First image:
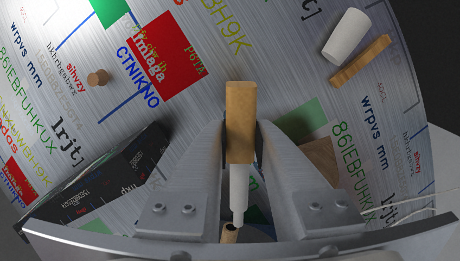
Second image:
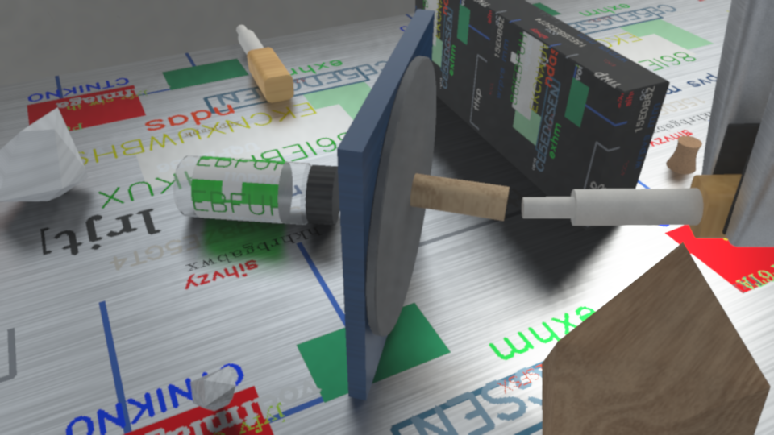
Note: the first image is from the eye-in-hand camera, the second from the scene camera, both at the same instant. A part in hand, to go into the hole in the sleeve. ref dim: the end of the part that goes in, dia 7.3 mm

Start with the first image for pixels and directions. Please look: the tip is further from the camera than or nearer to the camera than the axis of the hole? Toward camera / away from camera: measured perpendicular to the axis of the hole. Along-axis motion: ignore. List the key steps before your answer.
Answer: The first image: tip at (238, 224), hole at (231, 227)
The second image: tip at (522, 207), hole at (506, 203)
Let g be the gap along the axis, d the offset away from the first image's camera, and s the offset to the right in the first image
s ≈ 4.6 mm
In the first image it looks 3.1 mm out along the axis: 0.77 g + 0.64 d - 0.01 s = 3.1
In the second image it looks 0.5 mm across the axis (down is positive): 0.89 d + 0.45 s = 0.5
Solving: g = 5.6 mm, d = -1.8 mm
=> nearer
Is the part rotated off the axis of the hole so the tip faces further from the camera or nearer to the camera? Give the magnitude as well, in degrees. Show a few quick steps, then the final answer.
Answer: Tip at (238, 224)
50 mm back along its center line: (239, 166)
If it were straight, that would be at (252, 164)
The difference has a component of 3.5 px nearer to the camera
At about 0.67 px/mm, that's 3.5 / 0.67 = 5.2 mm
Its rear end leans asin(5.2 / 50) = 6° that way, so its tip points further from the camera
=> 6° further
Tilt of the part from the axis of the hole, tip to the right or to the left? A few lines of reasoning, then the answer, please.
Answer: Tip at (238, 224)
50 mm back along its center line: (239, 166)
If it were straight, that would be at (252, 164)
The difference has a component of 11.6 px to the left
At about 1.59 px/mm, that's 11.6 / 1.59 = 7.3 mm
Its rear end leans asin(7.3 / 50) = 8° that way, so its tip points to the right
=> right
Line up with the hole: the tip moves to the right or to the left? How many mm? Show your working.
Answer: Tip at (238, 224), hole at (231, 227)
Gap along the axis ≈ 5.7 mm
Pushed straight in, it lands at (236, 230)
Its miss has a component of 6.1 px to the right
Scale that way ≈ 1.34 px/mm
Offset = 6.1 / 1.34 = 4.6 mm
=> 4.6 mm left
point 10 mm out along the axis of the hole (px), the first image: (233, 217)
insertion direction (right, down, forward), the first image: [-0.16, 0.94, 0.30]
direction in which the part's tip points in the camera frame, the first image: [0.00, 0.93, 0.38]
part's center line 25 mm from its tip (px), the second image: (597, 207)
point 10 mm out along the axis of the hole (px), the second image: (535, 208)
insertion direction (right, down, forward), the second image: [-0.97, -0.16, 0.18]
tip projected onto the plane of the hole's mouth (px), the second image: (506, 205)
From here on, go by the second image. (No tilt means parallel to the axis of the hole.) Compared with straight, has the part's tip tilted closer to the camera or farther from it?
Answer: Closer to the camera.
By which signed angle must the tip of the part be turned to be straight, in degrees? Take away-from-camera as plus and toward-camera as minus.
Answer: +5°
